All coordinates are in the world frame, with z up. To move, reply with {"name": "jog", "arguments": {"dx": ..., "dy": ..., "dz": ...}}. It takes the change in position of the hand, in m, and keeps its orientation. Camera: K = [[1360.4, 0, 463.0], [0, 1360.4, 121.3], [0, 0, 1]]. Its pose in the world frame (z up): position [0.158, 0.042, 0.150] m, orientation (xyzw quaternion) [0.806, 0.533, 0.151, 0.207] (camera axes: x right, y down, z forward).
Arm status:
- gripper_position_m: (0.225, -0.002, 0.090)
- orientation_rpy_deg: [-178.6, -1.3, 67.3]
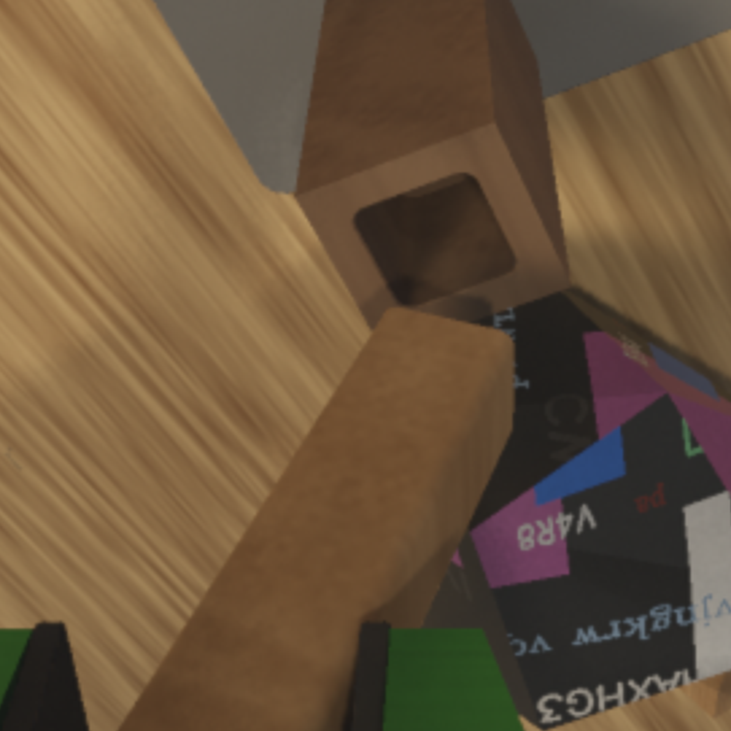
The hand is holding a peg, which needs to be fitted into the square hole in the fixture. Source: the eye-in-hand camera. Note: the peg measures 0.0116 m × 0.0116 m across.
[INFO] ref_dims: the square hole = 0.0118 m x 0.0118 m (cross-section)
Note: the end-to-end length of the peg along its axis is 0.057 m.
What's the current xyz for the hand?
(0.225, -0.002, 0.090)
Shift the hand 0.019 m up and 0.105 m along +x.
{"name": "jog", "arguments": {"dx": 0.105, "dy": 0.000, "dz": 0.019}}
